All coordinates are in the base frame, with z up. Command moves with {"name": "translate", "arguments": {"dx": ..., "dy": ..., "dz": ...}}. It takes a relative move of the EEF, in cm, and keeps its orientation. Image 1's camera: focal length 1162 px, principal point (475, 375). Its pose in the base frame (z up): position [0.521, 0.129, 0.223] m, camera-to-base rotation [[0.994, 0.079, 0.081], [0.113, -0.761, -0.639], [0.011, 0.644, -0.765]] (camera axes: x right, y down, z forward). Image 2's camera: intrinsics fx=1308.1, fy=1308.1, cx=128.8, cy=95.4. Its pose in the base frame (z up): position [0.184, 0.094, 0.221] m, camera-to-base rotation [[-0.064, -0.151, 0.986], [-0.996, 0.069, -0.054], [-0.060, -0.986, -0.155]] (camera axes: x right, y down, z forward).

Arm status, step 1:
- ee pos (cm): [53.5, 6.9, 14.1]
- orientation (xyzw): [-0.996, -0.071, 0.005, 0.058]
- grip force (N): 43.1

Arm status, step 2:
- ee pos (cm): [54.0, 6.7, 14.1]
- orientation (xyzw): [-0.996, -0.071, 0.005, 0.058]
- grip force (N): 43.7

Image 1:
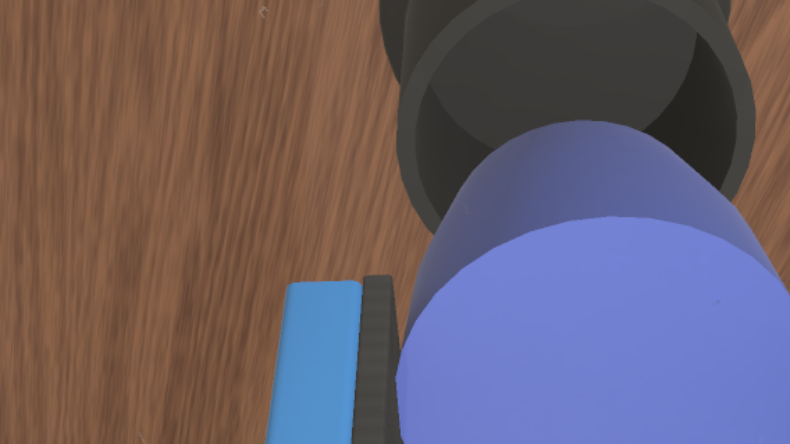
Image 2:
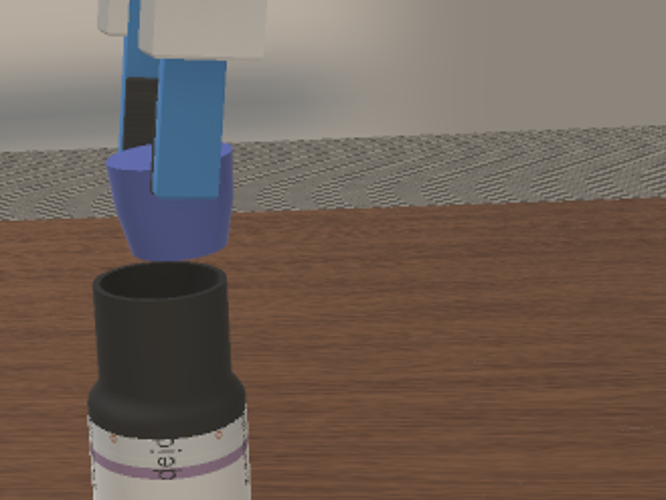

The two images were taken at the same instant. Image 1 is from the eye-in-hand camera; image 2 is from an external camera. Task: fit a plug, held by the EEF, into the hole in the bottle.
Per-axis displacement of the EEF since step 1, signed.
[0.5, -0.2, 0.0]
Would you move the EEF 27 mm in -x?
{"name": "translate", "arguments": {"dx": -2.7, "dy": 0.0, "dz": 0.0}}
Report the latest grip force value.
43.7 N
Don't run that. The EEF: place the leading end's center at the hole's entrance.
{"name": "translate", "arguments": {"dx": -0.1, "dy": 0.6, "dz": -0.9}}
